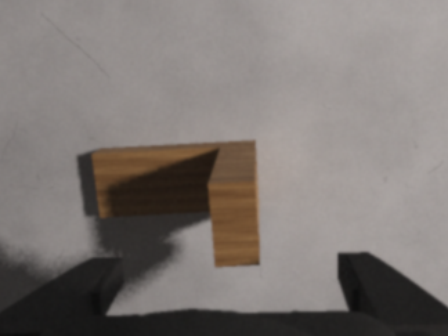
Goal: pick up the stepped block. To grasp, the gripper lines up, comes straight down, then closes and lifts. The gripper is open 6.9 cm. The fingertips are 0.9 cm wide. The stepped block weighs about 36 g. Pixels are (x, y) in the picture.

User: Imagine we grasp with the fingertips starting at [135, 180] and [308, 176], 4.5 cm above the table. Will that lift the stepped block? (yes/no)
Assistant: yes
